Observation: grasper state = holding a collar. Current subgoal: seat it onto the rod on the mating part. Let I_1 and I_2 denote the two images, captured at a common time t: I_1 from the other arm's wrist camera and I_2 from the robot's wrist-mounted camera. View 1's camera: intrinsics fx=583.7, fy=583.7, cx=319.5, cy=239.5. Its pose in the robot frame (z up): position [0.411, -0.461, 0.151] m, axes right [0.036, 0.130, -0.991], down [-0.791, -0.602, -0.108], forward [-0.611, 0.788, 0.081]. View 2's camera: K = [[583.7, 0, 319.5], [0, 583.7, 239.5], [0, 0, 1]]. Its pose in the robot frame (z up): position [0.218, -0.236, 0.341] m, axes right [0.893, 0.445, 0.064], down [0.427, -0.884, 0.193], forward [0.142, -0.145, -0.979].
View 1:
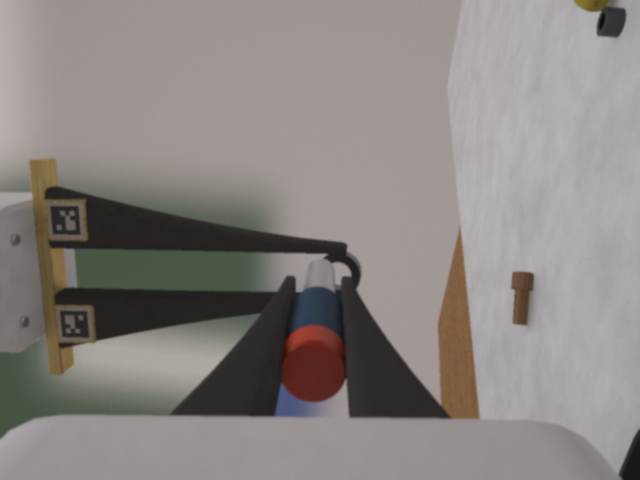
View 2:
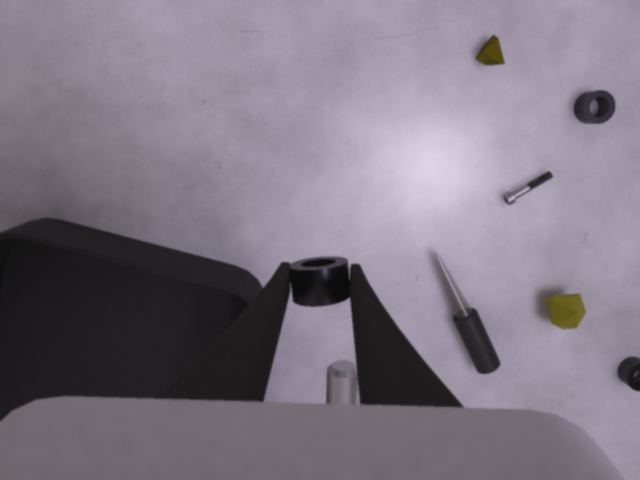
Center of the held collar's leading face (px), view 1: (337, 276)
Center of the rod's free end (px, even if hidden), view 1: (320, 271)
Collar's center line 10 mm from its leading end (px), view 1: (339, 272)
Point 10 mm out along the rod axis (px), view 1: (321, 264)
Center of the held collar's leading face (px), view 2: (321, 298)
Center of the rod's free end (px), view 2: (343, 365)
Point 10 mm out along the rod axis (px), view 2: (344, 336)
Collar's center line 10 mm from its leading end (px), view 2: (318, 267)
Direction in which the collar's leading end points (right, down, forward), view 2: [0.10, 0.98, 0.17]
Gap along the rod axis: 20.2 mm
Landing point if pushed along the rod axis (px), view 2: (320, 355)
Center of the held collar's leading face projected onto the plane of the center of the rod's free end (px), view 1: (338, 290)
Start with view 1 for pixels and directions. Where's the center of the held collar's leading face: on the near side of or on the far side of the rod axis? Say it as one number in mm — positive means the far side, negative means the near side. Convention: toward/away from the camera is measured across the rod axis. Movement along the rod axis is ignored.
7.3
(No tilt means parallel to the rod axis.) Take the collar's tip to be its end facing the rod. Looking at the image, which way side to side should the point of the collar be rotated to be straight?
Right
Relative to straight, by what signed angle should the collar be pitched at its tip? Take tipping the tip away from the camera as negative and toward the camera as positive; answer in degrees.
-7°
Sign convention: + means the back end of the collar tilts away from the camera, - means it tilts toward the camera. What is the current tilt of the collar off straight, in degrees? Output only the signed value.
+7
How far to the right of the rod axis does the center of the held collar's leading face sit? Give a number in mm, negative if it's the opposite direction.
6.7
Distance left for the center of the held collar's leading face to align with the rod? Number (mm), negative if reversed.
6.7
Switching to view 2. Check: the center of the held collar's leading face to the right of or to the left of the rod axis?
Left
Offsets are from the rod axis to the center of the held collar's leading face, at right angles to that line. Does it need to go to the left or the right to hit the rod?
right
